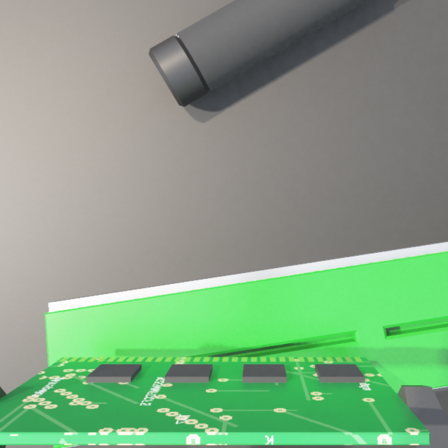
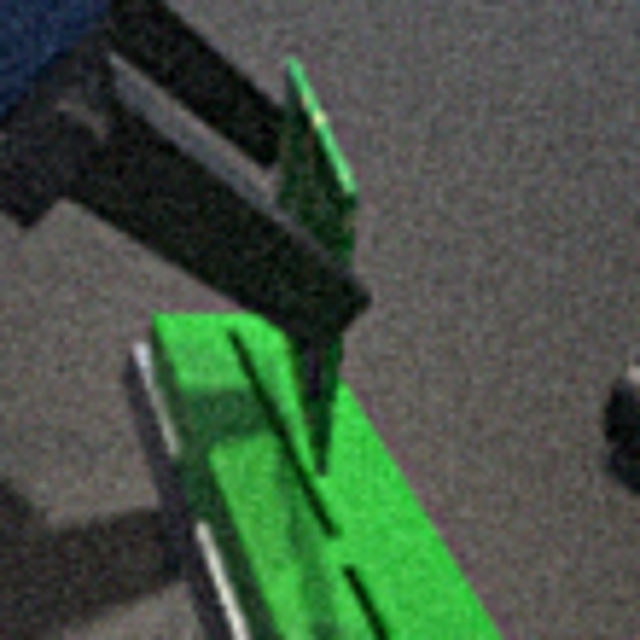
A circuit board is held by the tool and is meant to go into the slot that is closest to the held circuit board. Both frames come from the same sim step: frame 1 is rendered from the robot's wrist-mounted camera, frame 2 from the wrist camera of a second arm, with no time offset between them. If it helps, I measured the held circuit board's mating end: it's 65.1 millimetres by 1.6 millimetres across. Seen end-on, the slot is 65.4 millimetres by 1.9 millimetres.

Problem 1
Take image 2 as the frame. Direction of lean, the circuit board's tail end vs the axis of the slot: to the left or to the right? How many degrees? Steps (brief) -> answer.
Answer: Leading end at (293, 366)
30 mm back along its center line: (310, 192)
If it were straight, that would be at (325, 193)
The difference has a component of 14.8 px to the left
At about 6.59 px/mm, that's 14.8 / 6.59 = 2.2 mm
Its tail end leans asin(2.2 / 30) = 4° that way, so its leading end points to the right
=> Left, 4°

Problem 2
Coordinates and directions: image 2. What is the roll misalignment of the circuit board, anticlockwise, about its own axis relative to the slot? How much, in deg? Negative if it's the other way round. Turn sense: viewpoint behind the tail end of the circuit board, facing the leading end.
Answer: -9

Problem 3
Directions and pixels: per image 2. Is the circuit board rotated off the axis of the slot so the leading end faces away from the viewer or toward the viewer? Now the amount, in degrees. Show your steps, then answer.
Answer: If it were straight, the circuit board would be seen about 63° from end-on
It's seen about 62° from end-on
Its tail end leans 63 - 62 = 1° toward the viewer, so its leading end points away from the viewer
=> Away, 1°
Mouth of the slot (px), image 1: (218, 359)
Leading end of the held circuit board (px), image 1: (214, 360)
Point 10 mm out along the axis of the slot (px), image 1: (215, 366)
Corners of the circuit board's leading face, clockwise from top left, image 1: (68, 357), (360, 357), (360, 364), (68, 364)
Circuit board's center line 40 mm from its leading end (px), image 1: (191, 432)
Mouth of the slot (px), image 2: (276, 420)
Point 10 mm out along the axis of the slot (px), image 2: (286, 367)
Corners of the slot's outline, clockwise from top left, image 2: (227, 332), (237, 332), (338, 532), (326, 533)
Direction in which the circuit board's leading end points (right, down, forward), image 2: [-0.09, 0.90, 0.42]
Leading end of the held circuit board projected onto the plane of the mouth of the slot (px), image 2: (283, 420)
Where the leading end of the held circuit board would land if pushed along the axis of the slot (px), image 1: (217, 353)

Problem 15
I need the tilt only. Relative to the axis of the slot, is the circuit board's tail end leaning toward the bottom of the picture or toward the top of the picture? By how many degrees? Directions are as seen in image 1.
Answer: Down, 4°

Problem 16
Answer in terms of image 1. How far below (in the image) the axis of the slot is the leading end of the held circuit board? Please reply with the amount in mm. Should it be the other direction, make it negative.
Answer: -1.2
